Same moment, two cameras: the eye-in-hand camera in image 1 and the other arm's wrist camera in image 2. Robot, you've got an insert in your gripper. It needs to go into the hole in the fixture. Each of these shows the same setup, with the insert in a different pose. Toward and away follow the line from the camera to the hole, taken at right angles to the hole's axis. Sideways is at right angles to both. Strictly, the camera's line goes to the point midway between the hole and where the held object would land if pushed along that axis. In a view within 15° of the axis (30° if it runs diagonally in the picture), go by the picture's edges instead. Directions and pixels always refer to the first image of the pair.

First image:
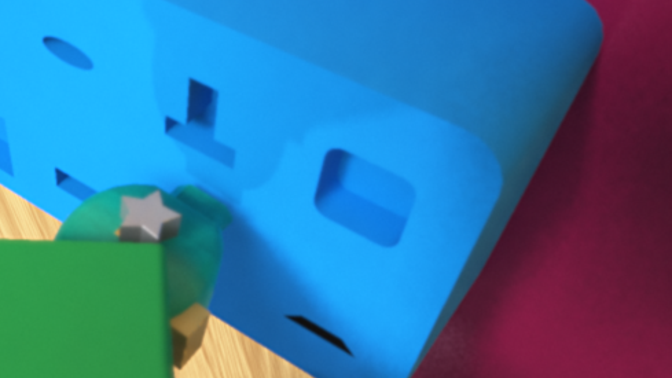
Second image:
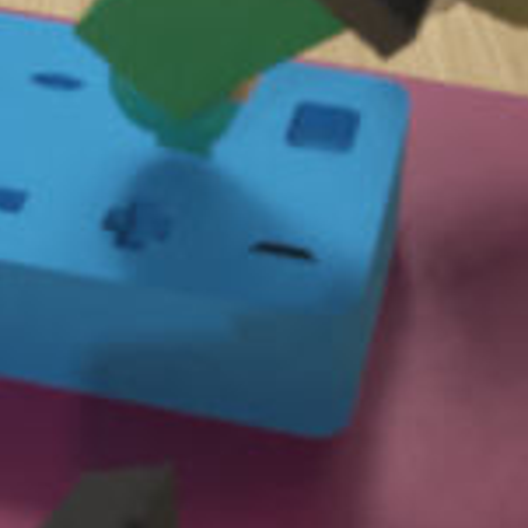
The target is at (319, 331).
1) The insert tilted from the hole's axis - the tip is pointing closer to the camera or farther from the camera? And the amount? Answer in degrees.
0 degrees

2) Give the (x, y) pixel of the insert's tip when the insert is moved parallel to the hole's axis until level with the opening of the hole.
(212, 192)

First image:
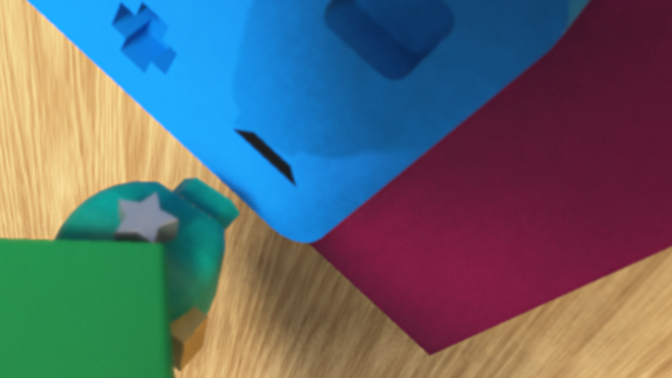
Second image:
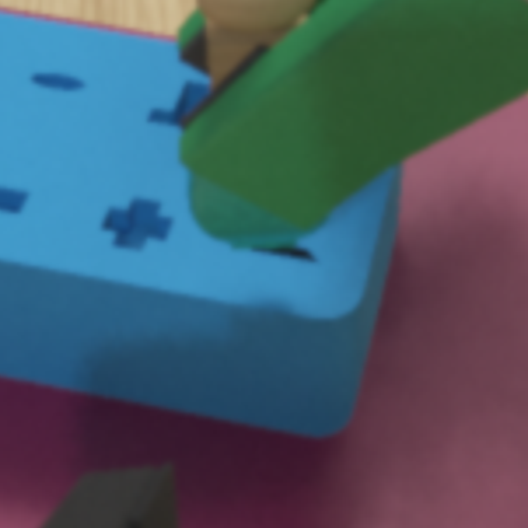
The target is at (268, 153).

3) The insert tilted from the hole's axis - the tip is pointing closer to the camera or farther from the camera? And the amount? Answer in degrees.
5 degrees closer

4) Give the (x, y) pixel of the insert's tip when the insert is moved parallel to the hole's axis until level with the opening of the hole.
(242, 163)

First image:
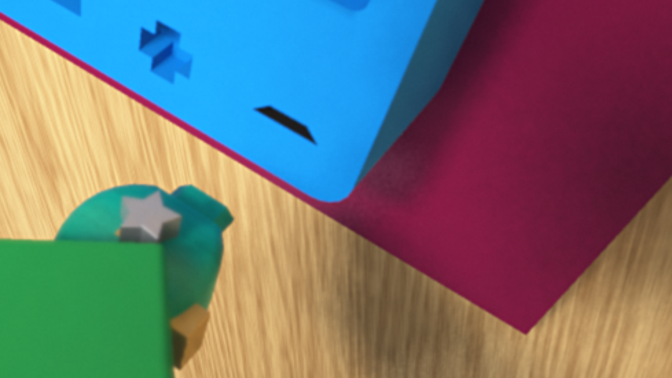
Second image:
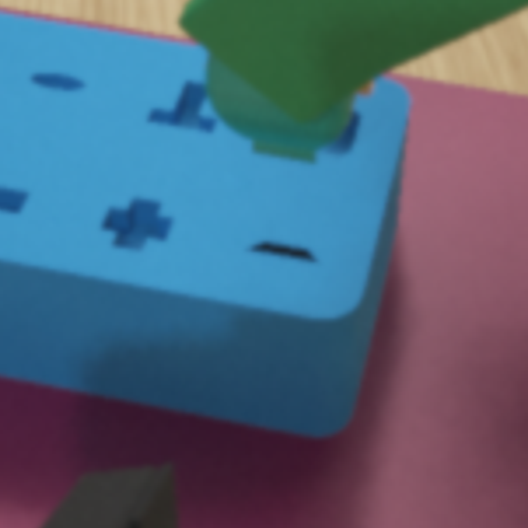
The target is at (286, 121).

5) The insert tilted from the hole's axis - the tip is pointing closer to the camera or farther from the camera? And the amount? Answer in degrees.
0 degrees

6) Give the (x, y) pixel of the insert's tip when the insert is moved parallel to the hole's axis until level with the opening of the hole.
(286, 121)

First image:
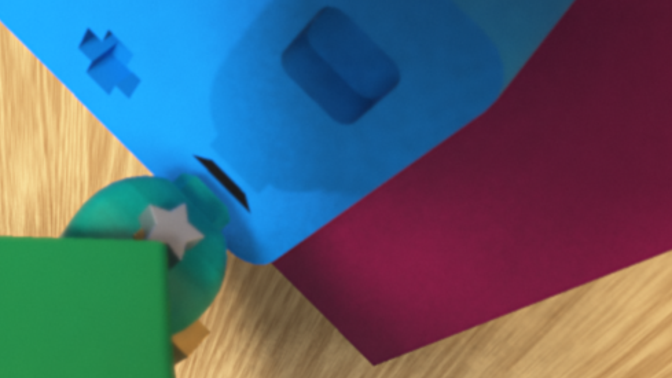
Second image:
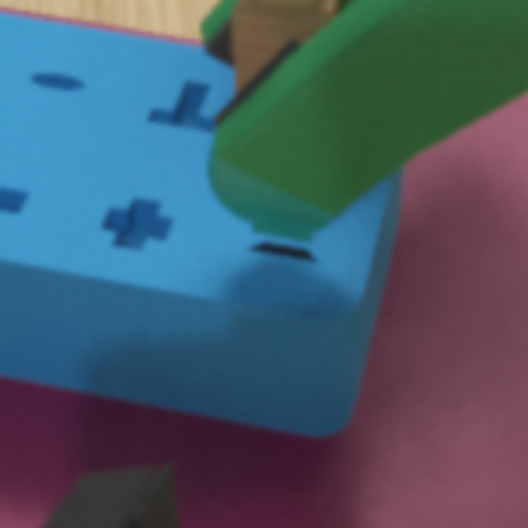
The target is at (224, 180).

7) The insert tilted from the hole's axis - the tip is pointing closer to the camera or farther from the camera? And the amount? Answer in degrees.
0 degrees

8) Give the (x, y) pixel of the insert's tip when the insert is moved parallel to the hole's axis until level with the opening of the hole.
(224, 179)

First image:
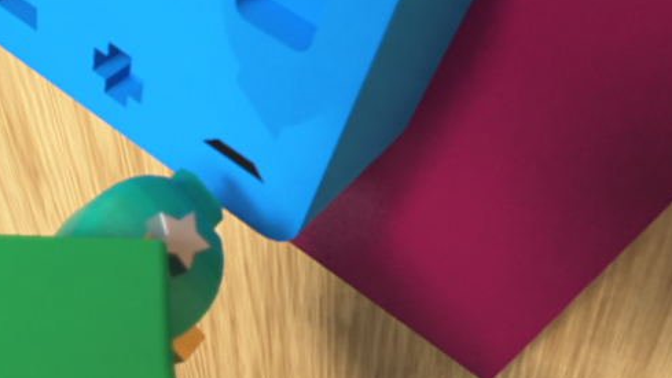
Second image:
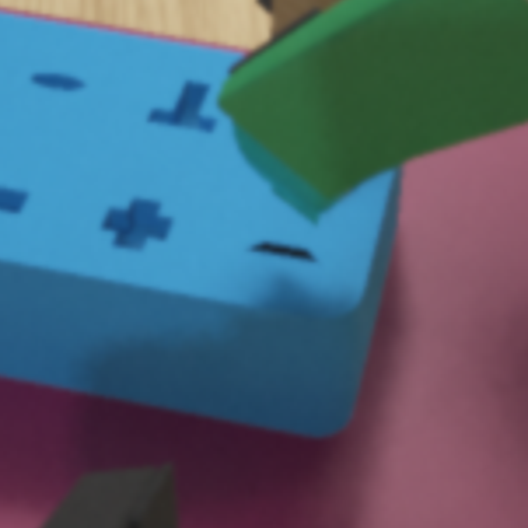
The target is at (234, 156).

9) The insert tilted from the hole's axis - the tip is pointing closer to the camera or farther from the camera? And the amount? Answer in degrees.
2 degrees farther

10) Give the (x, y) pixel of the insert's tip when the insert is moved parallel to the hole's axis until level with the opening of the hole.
(244, 157)

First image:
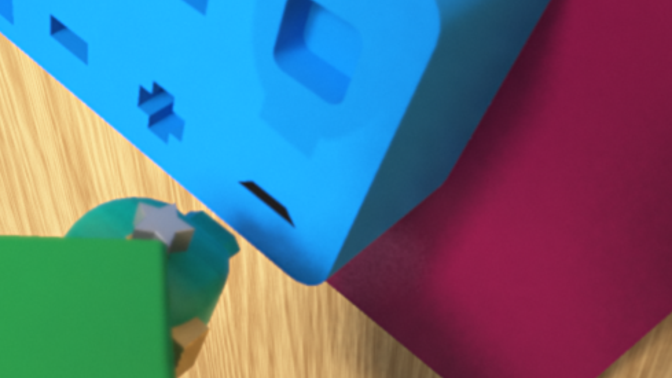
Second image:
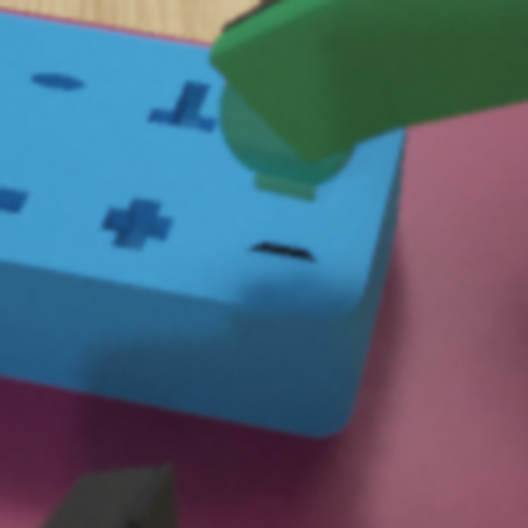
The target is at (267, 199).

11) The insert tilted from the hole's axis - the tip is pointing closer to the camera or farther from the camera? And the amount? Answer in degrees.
9 degrees farther

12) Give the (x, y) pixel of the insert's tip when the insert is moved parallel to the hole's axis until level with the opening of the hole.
(268, 190)
